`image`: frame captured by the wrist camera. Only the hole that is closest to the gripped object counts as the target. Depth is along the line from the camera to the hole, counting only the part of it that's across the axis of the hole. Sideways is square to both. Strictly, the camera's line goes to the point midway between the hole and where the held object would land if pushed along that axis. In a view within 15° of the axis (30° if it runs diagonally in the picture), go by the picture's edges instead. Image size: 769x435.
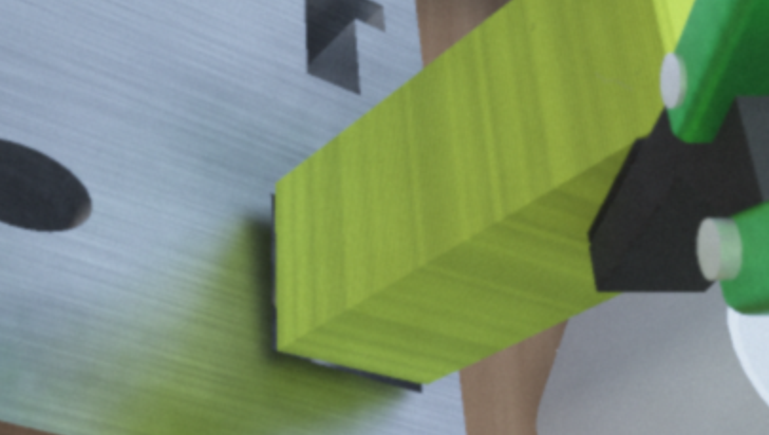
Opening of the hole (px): (345, 292)
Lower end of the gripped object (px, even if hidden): (347, 285)
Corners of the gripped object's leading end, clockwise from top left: (277, 192), (406, 231), (417, 379), (279, 347)
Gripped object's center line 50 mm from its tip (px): (593, 135)
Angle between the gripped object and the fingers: 32 deg
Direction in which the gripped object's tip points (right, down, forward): [-0.53, 0.46, 0.71]
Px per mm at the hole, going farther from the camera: 4.6
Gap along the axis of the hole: 2.4 mm
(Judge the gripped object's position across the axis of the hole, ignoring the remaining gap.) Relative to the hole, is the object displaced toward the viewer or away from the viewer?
Toward the viewer
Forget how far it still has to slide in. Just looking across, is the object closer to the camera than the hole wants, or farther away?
closer
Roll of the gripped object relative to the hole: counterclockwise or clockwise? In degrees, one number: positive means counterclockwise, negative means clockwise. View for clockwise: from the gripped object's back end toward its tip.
3
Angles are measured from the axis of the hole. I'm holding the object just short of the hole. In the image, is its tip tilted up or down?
Up
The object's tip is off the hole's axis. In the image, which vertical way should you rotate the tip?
Down
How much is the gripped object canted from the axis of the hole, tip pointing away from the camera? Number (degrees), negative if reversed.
4
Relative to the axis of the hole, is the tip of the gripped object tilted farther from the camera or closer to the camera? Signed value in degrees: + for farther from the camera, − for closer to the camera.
4
